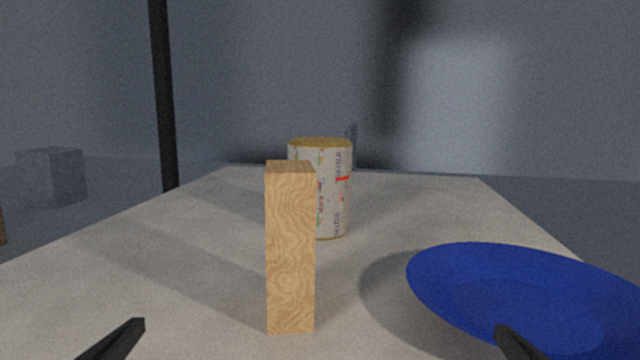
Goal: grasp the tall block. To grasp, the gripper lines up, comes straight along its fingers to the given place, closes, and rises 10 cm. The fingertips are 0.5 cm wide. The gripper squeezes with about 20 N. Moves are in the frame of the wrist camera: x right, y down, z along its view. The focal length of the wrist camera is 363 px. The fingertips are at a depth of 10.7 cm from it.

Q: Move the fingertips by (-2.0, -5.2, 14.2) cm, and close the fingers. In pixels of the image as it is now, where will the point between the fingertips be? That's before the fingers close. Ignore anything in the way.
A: (290, 168)

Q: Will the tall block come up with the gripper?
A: Yes

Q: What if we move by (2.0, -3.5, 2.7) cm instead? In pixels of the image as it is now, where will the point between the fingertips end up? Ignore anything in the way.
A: (373, 204)

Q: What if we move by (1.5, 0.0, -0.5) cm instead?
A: (370, 334)
